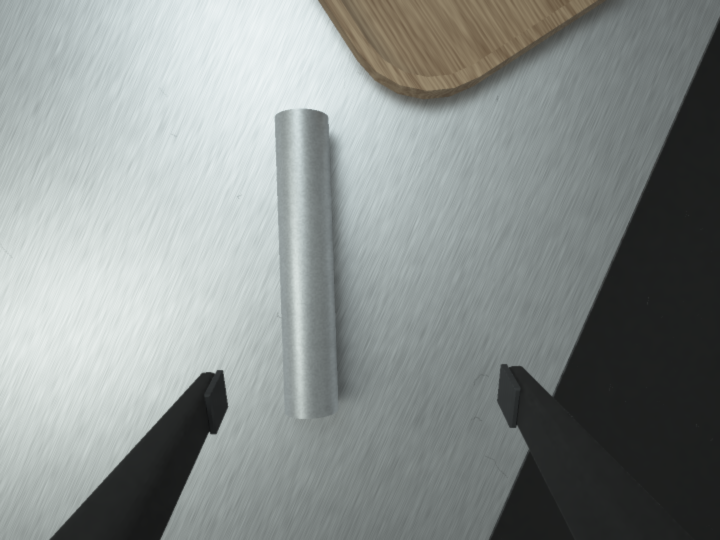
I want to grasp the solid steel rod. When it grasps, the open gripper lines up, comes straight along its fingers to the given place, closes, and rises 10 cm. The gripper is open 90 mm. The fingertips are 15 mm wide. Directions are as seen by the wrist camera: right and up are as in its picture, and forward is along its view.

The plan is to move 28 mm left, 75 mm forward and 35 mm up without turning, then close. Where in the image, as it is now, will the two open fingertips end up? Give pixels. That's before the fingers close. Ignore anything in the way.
(214, 278) and (395, 274)

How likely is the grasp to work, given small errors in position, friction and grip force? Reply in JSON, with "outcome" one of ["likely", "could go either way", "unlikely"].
{"outcome": "unlikely"}
